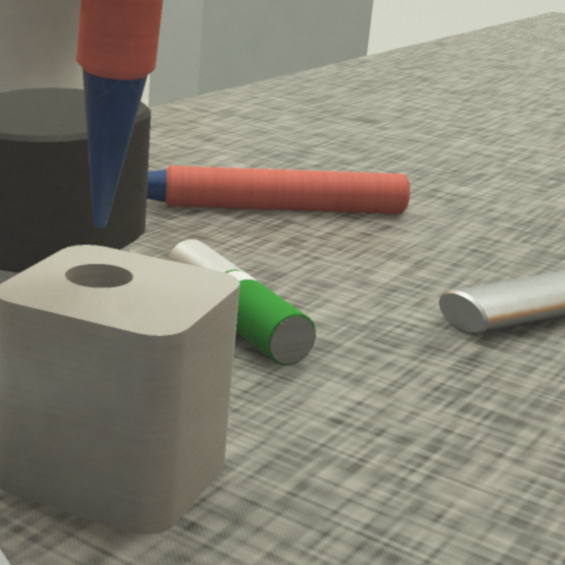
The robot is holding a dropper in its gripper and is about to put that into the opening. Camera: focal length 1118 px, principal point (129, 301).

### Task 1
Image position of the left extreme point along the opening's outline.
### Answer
(64, 274)
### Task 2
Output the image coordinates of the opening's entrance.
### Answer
(99, 275)
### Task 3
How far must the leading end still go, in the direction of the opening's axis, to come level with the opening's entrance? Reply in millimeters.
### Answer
7.7 mm
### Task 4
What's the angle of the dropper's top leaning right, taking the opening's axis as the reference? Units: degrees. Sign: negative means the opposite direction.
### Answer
3
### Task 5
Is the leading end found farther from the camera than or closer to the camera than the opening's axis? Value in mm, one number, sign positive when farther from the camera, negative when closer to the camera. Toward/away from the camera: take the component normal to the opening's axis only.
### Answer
-0.1
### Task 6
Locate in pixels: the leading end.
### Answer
(100, 225)
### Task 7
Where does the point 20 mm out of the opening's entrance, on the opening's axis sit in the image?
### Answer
(103, 141)
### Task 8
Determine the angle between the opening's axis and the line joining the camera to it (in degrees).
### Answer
69 degrees
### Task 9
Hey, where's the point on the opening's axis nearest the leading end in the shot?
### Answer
(100, 225)
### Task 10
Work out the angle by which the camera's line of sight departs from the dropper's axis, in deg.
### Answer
68 degrees
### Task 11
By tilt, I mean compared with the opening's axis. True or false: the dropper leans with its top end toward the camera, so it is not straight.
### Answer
True
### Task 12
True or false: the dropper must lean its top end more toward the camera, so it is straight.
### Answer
False
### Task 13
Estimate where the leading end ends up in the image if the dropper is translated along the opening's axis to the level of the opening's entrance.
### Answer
(98, 275)
